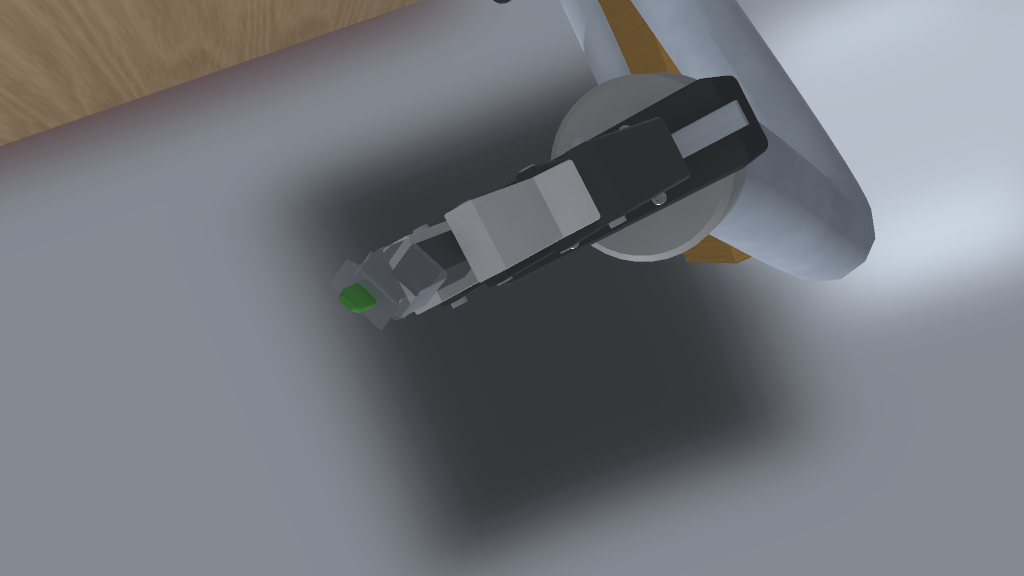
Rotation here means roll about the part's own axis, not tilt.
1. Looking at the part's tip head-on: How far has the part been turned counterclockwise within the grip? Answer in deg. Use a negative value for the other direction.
23
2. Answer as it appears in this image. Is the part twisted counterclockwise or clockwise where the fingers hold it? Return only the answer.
Counterclockwise
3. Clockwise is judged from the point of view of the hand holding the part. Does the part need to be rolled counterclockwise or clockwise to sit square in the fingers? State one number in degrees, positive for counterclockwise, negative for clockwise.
23
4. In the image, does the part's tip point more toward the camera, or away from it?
Toward
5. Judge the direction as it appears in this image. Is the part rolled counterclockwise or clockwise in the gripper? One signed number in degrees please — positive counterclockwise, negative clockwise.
23
